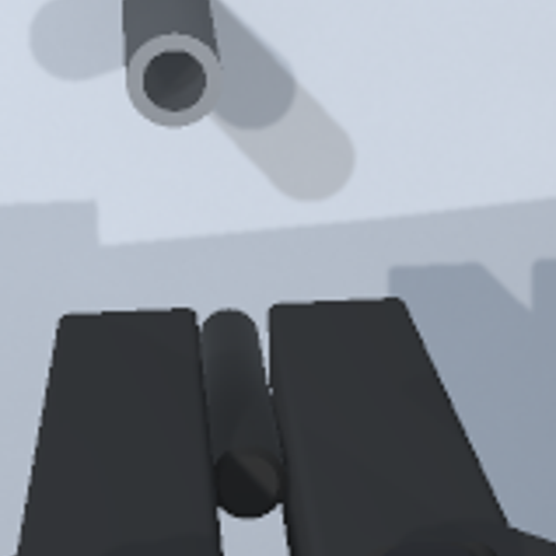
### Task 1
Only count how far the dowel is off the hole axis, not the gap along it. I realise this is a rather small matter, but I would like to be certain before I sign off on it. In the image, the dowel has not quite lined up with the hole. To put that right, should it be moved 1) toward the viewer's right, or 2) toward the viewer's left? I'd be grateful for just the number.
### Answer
2
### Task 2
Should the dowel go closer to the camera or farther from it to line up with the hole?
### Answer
Closer
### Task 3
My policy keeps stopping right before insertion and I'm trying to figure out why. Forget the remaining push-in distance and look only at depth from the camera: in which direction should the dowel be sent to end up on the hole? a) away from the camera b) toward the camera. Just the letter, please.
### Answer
b
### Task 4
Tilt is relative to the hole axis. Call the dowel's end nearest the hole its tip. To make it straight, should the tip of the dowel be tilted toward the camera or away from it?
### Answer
The tip should be tilted 10° toward the camera.
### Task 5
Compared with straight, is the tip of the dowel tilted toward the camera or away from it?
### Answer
The tip is tilted 10° away from the camera.
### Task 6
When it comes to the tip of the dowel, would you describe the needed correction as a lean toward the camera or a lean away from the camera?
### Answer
Toward
